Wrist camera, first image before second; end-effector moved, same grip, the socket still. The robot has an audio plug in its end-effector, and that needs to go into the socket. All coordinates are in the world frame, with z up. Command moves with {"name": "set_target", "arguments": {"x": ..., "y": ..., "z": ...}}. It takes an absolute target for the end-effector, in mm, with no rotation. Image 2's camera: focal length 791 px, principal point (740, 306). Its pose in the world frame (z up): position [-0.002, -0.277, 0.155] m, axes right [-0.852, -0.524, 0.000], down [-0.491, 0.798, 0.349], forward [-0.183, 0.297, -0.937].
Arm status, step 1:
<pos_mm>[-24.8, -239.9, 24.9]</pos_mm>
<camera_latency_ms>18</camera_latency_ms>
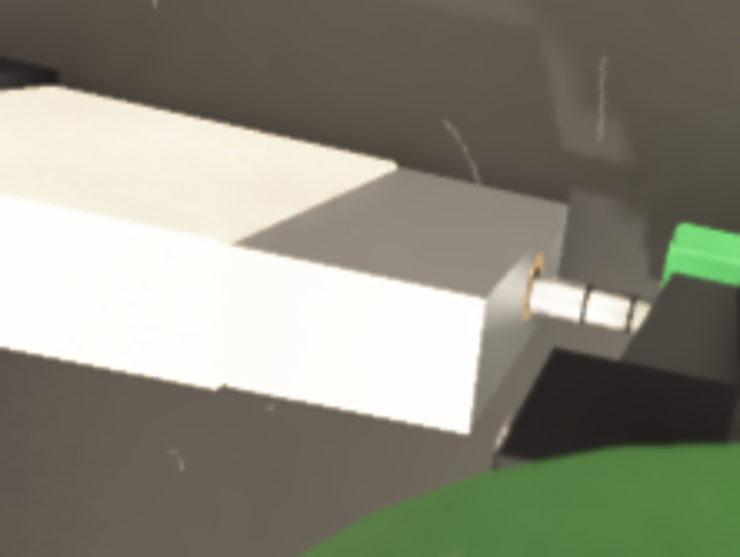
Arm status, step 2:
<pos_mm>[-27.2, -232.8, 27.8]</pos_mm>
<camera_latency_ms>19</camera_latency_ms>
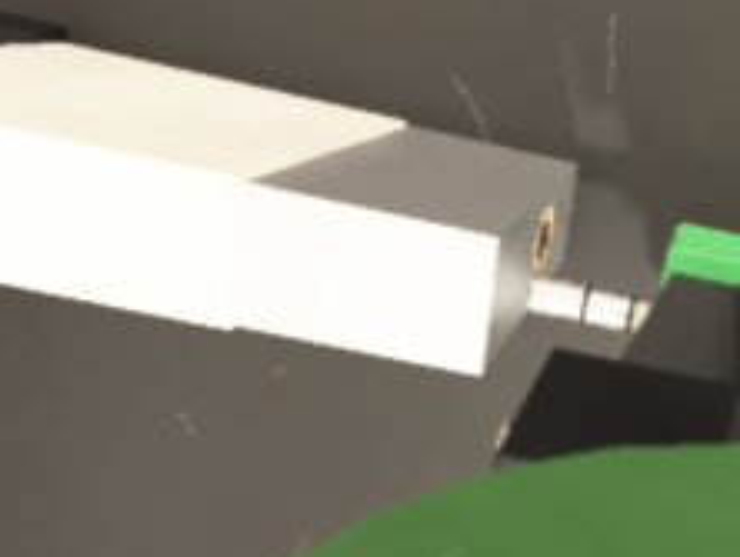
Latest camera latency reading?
19 ms
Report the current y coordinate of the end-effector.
-232.8
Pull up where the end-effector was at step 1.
[-24.8, -239.9, 24.9]
